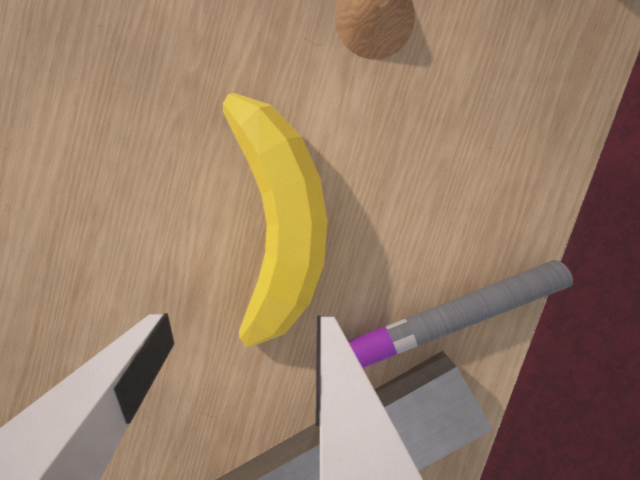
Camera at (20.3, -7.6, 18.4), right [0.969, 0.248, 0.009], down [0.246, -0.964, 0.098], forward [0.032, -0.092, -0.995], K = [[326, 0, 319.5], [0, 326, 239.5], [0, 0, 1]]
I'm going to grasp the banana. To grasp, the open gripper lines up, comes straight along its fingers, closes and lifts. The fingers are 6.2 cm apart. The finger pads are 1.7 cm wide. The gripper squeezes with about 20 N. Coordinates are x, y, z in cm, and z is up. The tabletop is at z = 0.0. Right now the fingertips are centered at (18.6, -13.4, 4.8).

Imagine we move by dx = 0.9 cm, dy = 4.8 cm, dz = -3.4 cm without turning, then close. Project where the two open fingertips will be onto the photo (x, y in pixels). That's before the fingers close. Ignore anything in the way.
(236, 222) and (355, 224)

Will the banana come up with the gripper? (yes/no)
yes
